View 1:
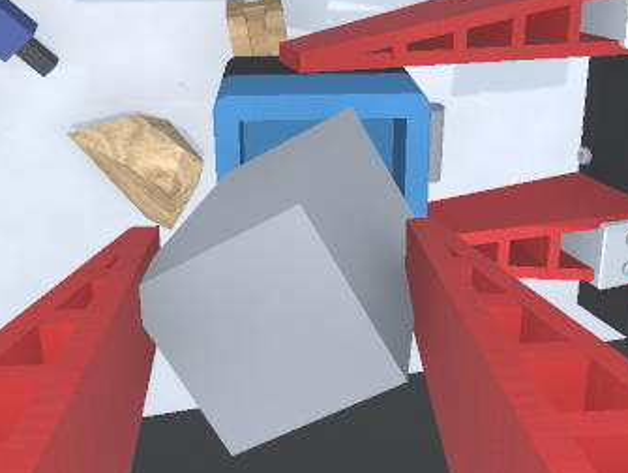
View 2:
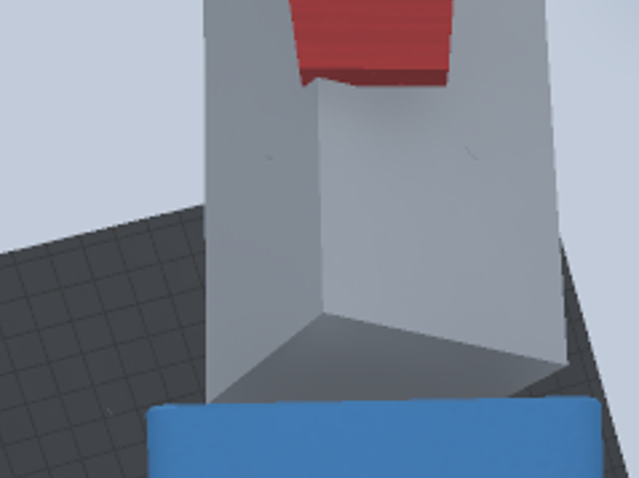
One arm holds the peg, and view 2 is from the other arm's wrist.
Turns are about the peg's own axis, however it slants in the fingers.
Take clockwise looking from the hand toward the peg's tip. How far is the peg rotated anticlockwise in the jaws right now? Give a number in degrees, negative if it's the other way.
29.9
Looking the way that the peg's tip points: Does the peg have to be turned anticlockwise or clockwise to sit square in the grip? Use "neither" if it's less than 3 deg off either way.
clockwise
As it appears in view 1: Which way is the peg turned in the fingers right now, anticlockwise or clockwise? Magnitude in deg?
29.9 deg anticlockwise
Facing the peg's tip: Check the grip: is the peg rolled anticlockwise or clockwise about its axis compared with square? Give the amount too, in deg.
29.9 deg clockwise
